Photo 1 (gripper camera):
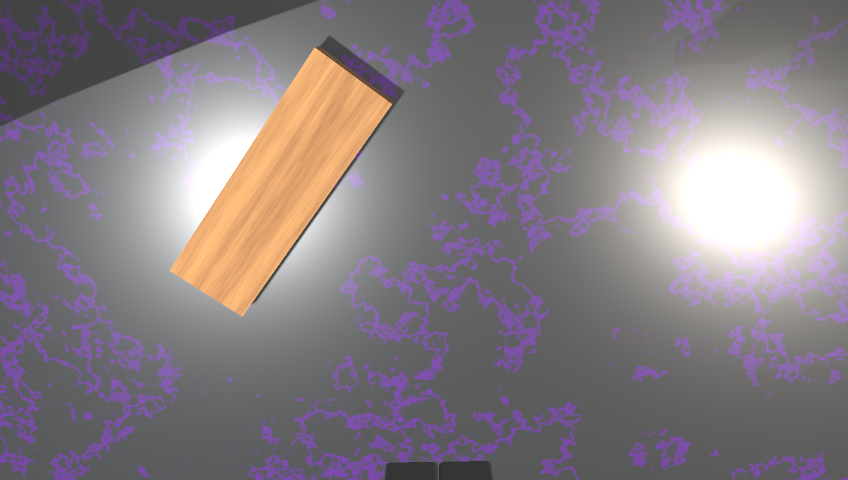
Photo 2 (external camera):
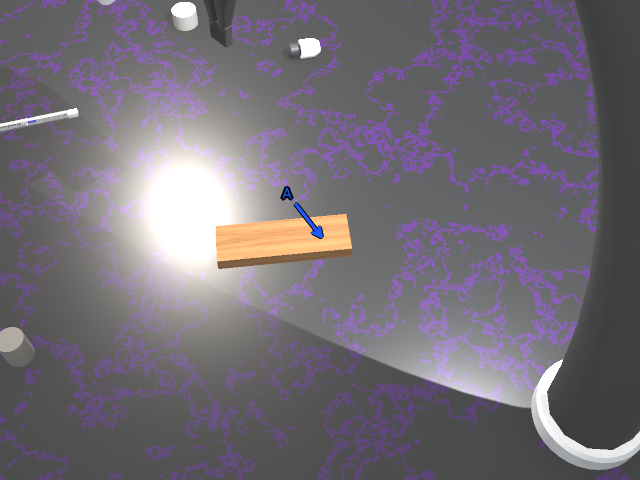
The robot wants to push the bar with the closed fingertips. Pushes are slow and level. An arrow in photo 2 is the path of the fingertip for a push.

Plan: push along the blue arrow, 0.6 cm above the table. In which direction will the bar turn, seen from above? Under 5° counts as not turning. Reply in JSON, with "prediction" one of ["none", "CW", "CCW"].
{"prediction": "CW"}
